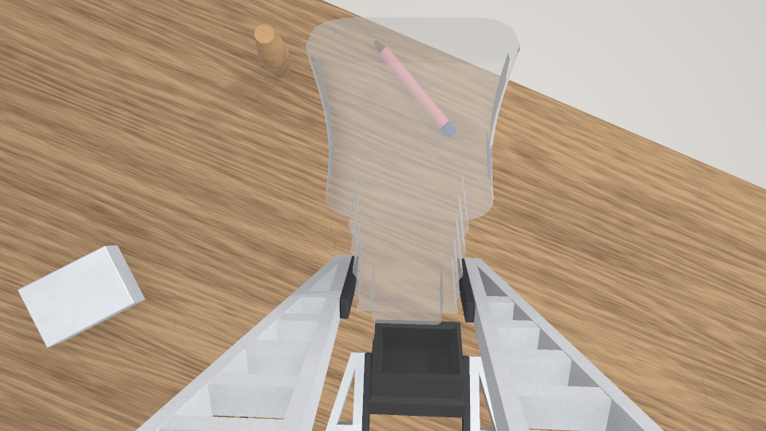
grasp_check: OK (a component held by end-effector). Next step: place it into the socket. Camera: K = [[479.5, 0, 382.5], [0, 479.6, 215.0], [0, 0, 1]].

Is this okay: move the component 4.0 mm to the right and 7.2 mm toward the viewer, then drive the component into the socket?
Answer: Yes. It's already straight, so go ahead.
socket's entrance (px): (417, 347)
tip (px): (406, 308)
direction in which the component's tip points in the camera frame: [0.02, 0.74, 0.67]
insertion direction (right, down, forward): [0.02, 0.74, 0.67]
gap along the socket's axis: 11.1 mm
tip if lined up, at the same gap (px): (418, 327)
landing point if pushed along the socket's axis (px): (406, 328)
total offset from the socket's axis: 8.3 mm
